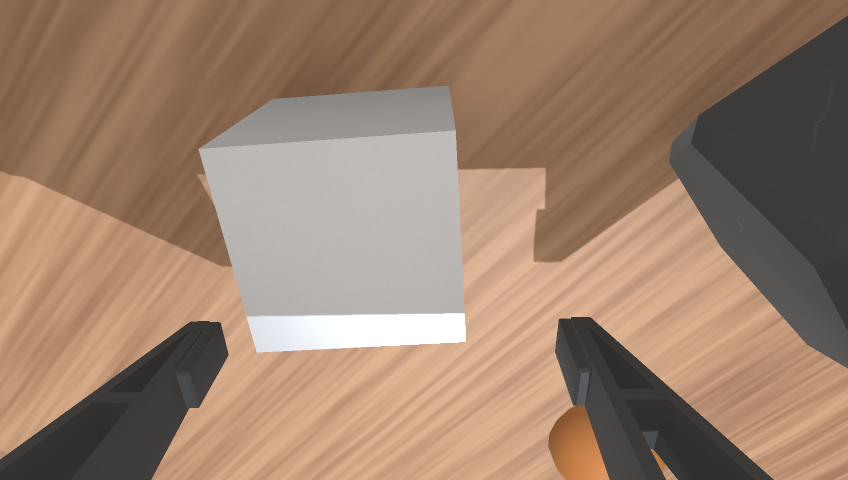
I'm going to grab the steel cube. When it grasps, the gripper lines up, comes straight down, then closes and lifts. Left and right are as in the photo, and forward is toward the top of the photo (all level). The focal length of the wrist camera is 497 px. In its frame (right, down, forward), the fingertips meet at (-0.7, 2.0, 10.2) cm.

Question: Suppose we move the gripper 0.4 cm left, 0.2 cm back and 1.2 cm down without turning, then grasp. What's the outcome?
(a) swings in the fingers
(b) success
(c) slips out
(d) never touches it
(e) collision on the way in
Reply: d

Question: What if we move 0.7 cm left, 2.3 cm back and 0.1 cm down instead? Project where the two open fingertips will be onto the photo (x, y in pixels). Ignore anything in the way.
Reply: (215, 415) and (512, 413)

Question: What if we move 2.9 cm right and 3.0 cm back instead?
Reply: (371, 441) and (667, 440)
